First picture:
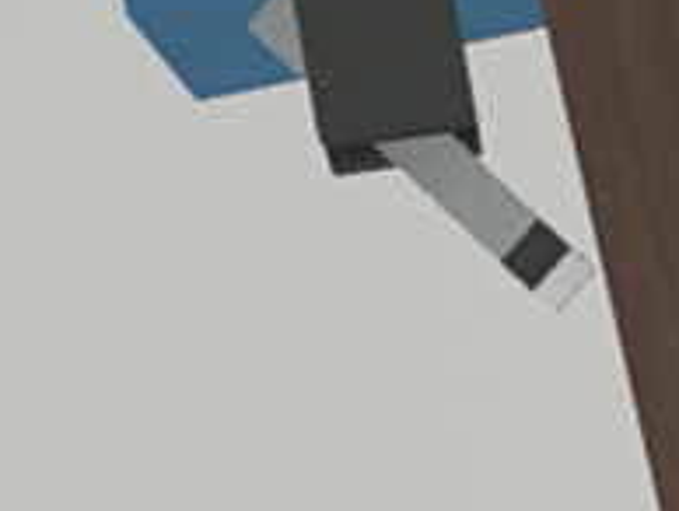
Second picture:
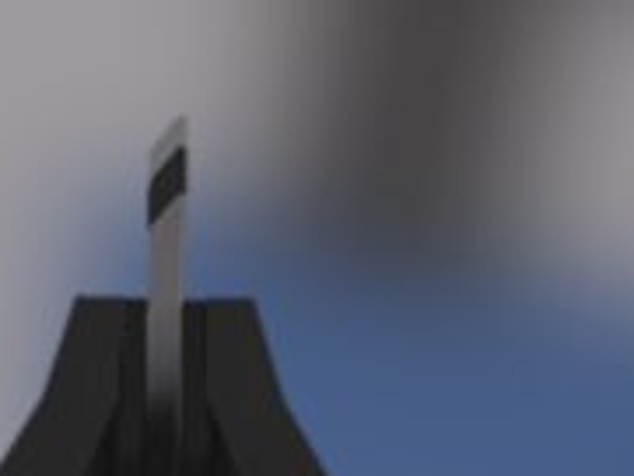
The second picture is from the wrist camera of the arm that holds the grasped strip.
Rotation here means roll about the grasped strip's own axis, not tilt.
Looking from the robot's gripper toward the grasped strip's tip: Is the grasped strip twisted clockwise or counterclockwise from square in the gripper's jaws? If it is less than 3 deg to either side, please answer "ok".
Clockwise
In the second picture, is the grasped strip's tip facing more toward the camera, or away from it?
Away
